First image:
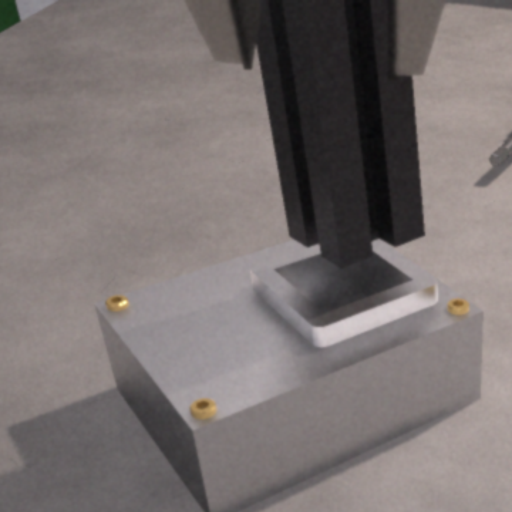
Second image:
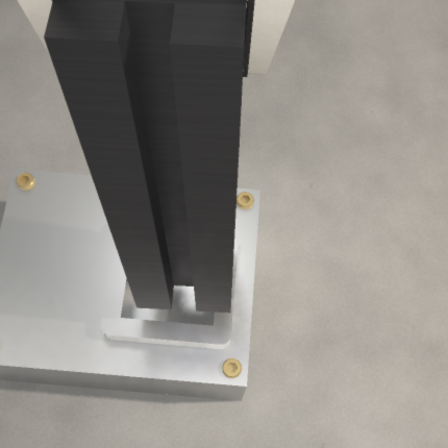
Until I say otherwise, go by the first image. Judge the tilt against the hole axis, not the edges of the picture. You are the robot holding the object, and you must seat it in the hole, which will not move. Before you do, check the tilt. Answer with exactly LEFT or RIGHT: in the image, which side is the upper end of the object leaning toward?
LEFT
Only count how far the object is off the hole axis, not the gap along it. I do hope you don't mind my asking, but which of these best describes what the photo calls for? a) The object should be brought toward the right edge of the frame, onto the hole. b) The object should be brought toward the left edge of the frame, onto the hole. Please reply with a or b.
b
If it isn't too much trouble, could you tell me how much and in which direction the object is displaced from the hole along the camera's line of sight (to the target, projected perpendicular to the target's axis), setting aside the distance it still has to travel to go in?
2.8 mm away from the camera
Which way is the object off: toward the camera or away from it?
Away from the camera, 2.8 mm.
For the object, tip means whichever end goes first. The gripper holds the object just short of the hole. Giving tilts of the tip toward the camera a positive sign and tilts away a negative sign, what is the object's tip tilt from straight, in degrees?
+3°
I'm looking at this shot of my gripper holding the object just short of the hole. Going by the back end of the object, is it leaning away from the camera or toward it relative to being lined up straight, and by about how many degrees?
Away from the camera, 3°
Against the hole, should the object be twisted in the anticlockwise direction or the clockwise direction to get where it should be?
clockwise
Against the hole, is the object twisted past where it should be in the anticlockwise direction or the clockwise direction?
anticlockwise
